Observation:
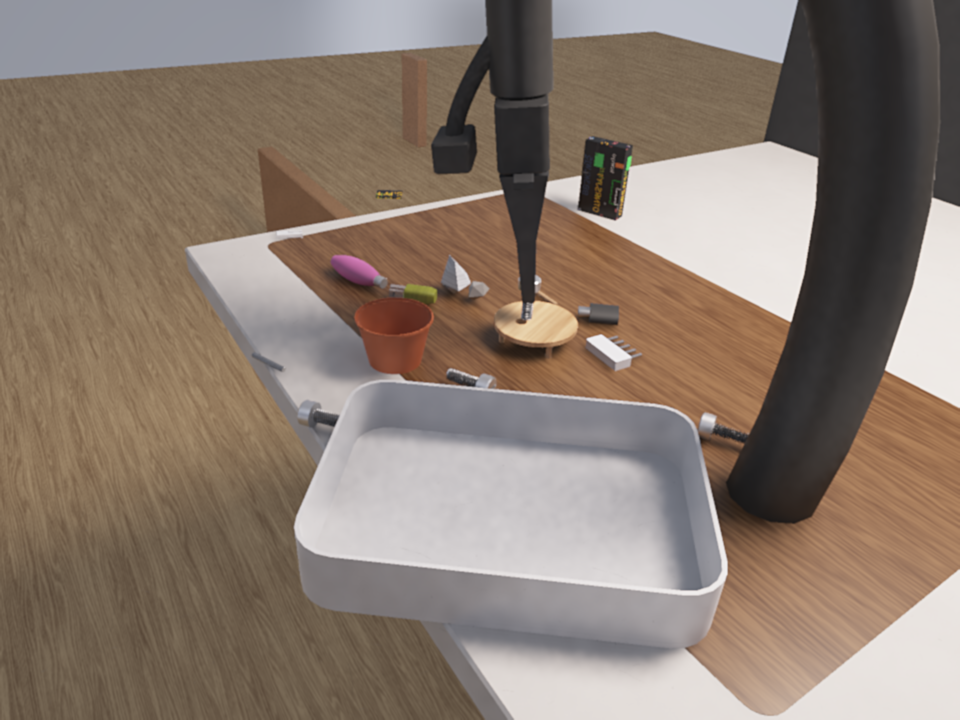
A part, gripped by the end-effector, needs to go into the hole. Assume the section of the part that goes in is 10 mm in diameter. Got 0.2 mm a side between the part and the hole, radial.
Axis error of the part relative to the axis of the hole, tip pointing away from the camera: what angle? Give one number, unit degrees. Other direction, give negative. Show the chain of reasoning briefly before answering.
Tip at (526, 317)
10 mm back along its center line: (527, 307)
If it were straight, that would be at (527, 307)
The difference has a component of 0.0 px nearer to the camera
At about 0.55 px/mm, that's 0.0 / 0.55 = 0.0 mm
Its back end leans asin(0.0 / 10) = 0° that way
Answer: 0
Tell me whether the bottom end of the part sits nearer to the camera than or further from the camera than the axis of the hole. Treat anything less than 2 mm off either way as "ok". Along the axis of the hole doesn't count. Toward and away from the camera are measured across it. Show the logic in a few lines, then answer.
Tip at (526, 317), hole at (521, 321)
Gap along the axis ≈ 0.1 mm
Pushed straight in, it lands at (526, 318)
Its miss has a component of 3.9 px further from the camera
Scale that way ≈ 0.56 px/mm
Offset = 3.9 / 0.56 = 7.0 mm
Answer: further
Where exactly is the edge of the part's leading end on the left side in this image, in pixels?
(520, 317)
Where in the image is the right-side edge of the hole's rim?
(527, 322)
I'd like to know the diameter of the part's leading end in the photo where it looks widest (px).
11 px
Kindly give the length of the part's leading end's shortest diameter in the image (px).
5 px
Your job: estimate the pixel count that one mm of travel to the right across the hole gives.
1.2
